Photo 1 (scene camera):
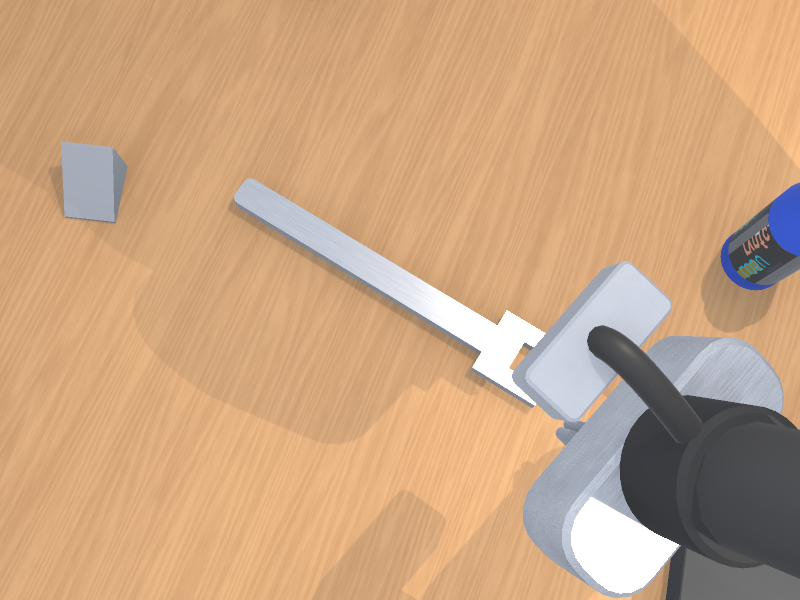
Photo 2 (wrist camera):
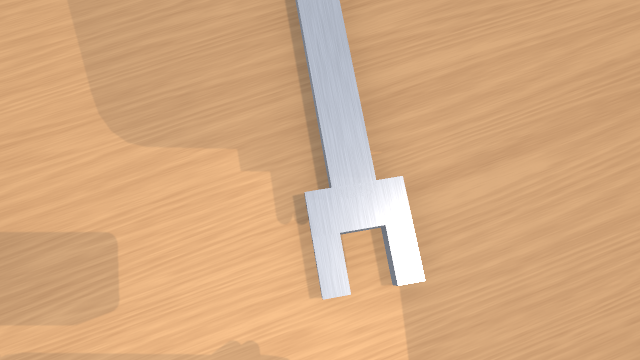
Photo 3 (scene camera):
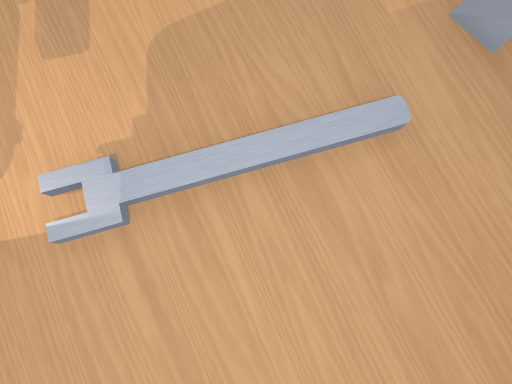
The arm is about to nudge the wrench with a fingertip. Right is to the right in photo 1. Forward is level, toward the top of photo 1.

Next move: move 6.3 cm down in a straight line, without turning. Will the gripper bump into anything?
Yes
